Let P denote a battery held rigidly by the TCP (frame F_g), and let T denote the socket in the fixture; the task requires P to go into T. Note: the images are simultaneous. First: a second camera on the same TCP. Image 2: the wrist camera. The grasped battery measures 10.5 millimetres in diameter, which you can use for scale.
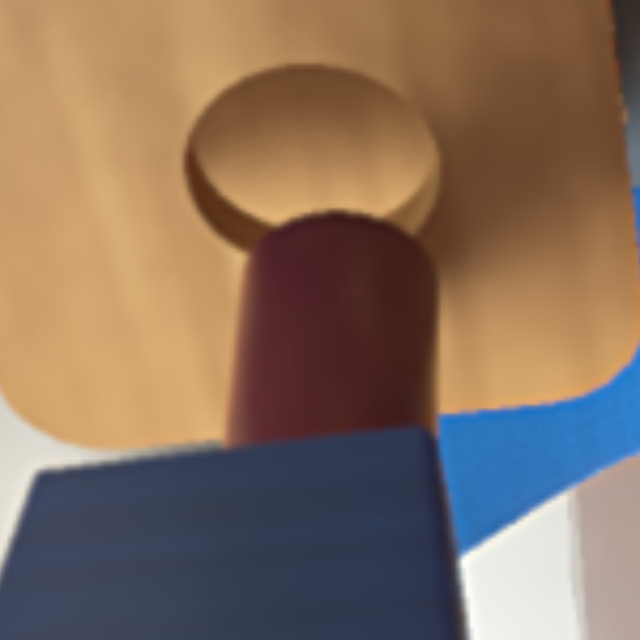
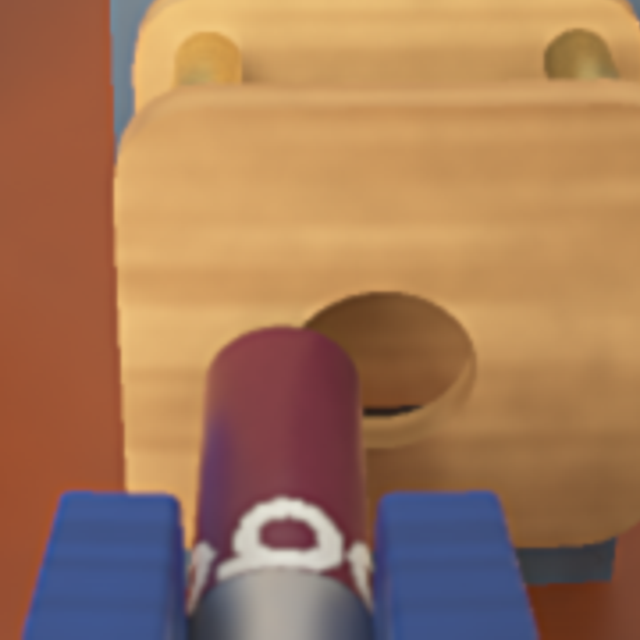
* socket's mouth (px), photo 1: (311, 170)
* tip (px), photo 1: (339, 284)
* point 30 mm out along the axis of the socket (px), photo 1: (279, 589)
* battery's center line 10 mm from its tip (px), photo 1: (332, 410)
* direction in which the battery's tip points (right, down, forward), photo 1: [0.08, -0.75, 0.66]
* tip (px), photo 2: (282, 386)
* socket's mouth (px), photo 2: (380, 372)
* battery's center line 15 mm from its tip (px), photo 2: (281, 524)
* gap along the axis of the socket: 1 mm
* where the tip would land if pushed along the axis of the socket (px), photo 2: (282, 376)
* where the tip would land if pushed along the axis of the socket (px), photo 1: (340, 270)
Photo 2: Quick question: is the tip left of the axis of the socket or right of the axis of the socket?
left
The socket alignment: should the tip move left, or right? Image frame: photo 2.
right
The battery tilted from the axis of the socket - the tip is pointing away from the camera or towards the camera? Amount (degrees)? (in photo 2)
0°
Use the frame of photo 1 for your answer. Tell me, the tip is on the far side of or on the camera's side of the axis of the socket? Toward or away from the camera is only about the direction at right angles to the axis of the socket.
far side
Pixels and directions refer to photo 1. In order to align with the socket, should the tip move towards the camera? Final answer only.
yes
